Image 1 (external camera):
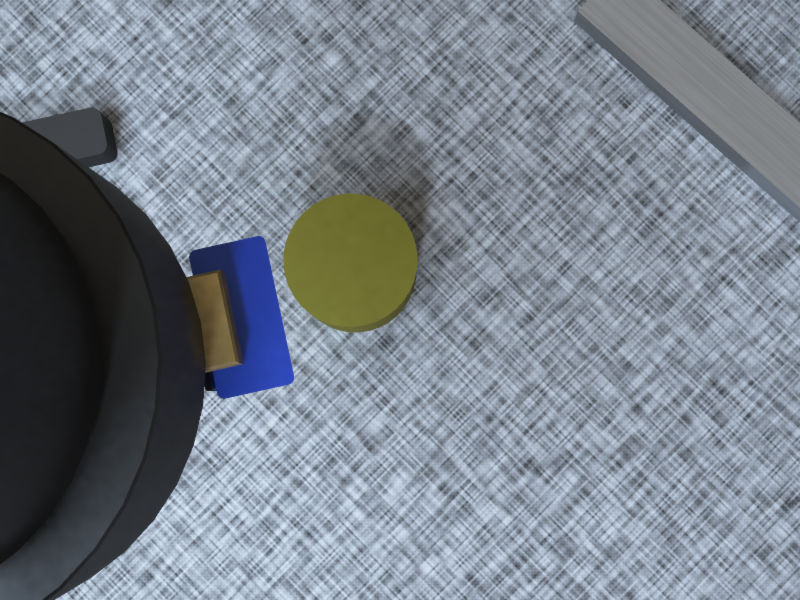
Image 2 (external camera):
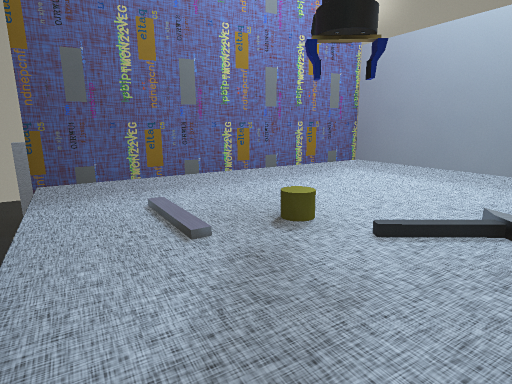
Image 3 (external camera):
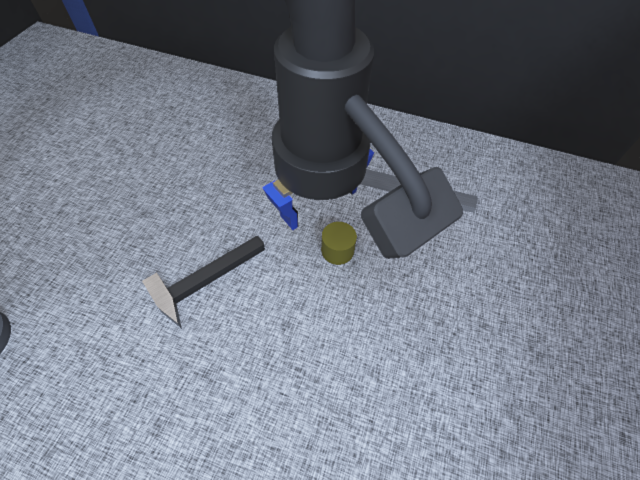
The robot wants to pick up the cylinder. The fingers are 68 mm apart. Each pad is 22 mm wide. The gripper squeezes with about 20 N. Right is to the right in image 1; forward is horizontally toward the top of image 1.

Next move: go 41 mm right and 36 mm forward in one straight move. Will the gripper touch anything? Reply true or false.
false
